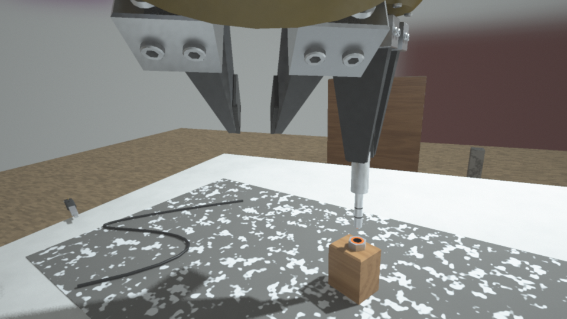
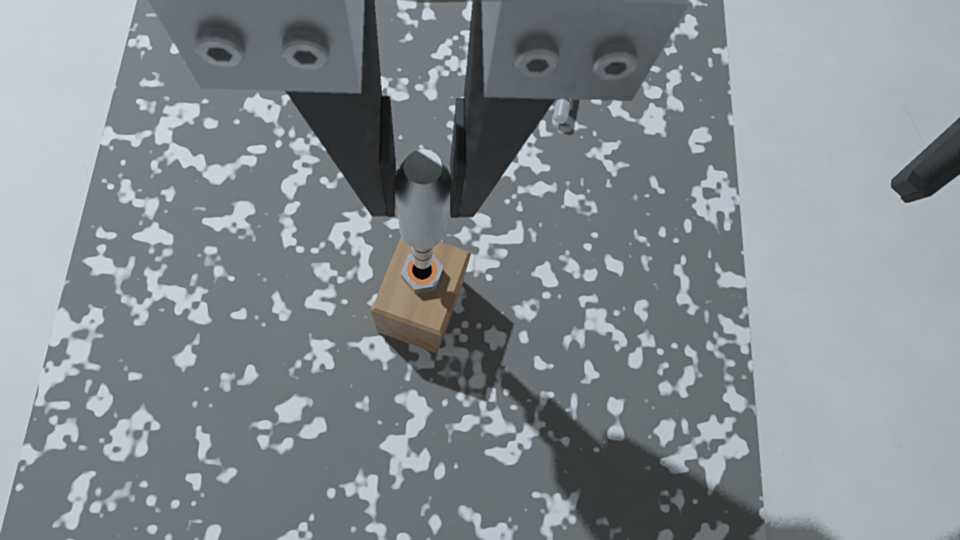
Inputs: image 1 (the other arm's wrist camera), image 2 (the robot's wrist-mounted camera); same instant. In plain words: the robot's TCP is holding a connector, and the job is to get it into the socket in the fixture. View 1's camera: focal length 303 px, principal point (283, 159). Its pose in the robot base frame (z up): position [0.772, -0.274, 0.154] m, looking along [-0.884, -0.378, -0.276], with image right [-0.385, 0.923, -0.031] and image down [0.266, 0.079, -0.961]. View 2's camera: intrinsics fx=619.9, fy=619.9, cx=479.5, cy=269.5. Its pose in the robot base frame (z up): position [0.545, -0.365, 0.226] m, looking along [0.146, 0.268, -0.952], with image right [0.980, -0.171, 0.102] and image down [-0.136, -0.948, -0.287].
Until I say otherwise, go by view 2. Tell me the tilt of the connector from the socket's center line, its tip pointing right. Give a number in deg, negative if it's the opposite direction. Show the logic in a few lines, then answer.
Tip at (422, 259)
50 mm back along its center line: (422, 197)
If it were straight, that would be at (425, 197)
The difference has a component of 2.5 px left
At about 4.13 px/mm, that's 2.5 / 4.13 = 0.6 mm
Its top leans asin(0.6 / 50) = 1° that way, so its tip points right
Answer: 1

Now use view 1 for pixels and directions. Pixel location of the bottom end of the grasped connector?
(357, 227)

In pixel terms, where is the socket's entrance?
(357, 240)

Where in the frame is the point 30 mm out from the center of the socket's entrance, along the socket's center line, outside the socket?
(358, 205)

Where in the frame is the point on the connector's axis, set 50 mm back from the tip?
(360, 165)

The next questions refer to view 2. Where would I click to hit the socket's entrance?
(422, 269)

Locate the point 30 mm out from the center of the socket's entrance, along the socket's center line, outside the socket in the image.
(423, 240)

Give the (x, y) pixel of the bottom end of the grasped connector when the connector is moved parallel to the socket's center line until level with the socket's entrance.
(422, 270)

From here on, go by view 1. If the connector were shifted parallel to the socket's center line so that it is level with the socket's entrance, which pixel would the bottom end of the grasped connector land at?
(357, 240)

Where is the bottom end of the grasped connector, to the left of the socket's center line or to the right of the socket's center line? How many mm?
Left, 0.1 mm
